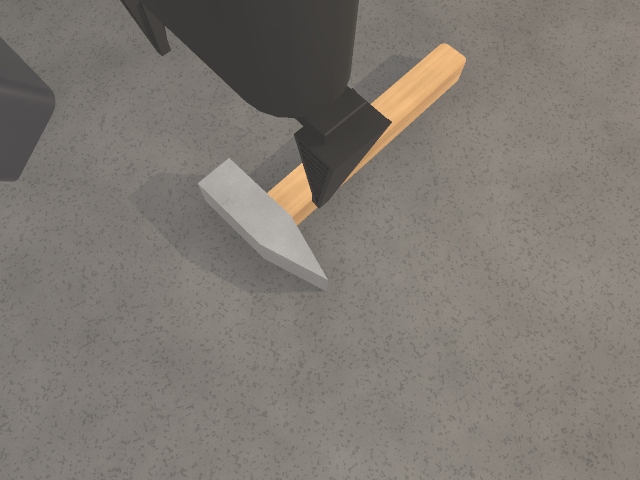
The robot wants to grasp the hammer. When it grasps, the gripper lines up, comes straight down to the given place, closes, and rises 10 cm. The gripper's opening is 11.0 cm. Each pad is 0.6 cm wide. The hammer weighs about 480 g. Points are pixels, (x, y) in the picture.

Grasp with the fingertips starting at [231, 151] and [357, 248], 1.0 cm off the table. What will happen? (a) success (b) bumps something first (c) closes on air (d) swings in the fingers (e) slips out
a
